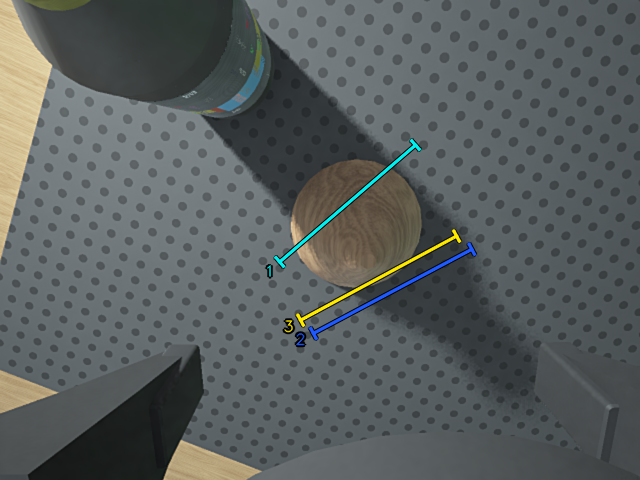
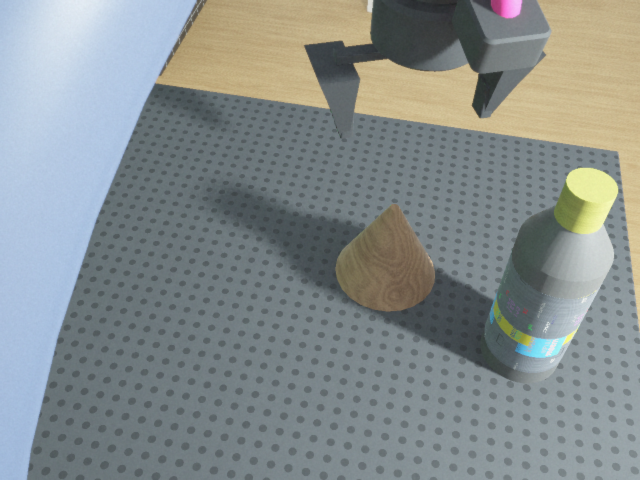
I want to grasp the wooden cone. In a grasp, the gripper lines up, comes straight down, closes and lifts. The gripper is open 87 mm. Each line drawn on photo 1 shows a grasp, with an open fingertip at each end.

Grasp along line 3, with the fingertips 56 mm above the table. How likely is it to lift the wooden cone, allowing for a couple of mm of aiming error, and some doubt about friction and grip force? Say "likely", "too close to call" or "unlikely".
unlikely
